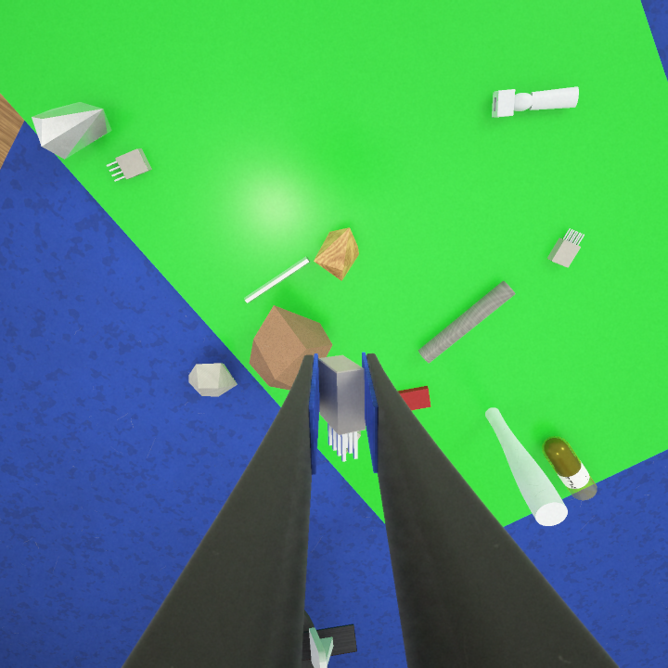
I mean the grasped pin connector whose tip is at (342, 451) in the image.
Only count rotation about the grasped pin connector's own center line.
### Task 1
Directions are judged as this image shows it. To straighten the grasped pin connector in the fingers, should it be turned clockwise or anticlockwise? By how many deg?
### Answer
Clockwise, 20.8°
